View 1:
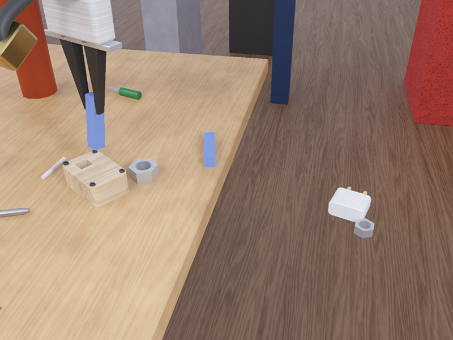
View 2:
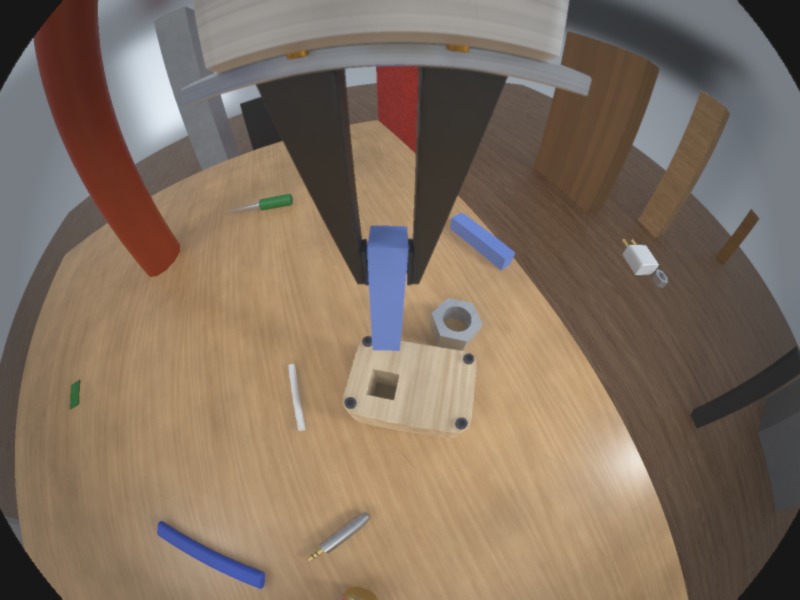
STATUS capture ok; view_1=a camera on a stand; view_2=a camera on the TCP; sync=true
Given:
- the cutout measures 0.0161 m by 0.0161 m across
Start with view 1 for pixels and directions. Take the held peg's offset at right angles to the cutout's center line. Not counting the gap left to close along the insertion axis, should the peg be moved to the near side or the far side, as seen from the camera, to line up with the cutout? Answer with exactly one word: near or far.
near
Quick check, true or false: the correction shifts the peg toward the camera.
True
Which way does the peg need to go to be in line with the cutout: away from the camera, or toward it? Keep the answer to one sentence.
It needs to go toward the camera.
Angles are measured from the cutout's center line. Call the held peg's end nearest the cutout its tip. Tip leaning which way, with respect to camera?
Toward the camera.
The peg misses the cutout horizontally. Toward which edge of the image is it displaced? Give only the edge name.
right
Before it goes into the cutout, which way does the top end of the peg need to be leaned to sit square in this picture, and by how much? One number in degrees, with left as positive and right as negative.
8°
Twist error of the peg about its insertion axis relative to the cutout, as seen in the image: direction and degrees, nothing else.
counterclockwise 11°
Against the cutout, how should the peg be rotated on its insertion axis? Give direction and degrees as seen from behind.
Clockwise 11°
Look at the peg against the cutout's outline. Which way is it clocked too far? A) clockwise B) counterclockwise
B
